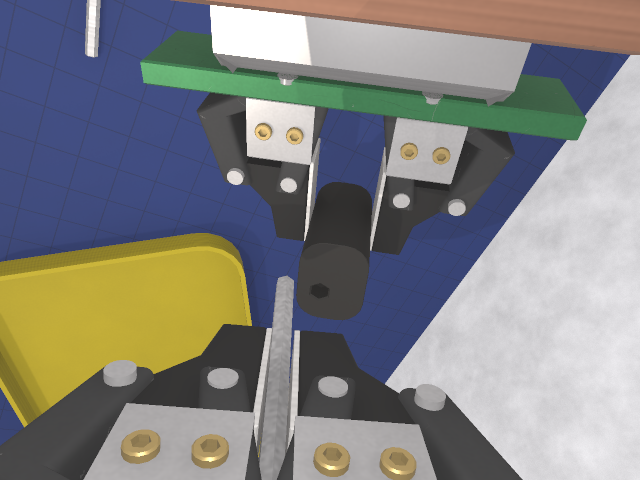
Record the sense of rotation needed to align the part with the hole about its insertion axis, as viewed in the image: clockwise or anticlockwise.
anticlockwise

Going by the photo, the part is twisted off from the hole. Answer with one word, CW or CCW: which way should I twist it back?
CCW

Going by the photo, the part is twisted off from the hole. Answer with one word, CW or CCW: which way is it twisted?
CW

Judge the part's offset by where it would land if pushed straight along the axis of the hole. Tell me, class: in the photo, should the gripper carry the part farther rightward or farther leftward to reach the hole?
It should carry it farther rightward.

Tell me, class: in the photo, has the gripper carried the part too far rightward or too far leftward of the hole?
It has carried it too far leftward.

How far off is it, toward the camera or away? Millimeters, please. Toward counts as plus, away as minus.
+7.3 mm

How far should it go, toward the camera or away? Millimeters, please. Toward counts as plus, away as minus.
-7.3 mm

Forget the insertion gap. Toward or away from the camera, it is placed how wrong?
Too much toward the camera

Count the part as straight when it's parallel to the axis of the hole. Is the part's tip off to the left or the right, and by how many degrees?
The left, 7°

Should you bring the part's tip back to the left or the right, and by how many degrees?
The right, 7°
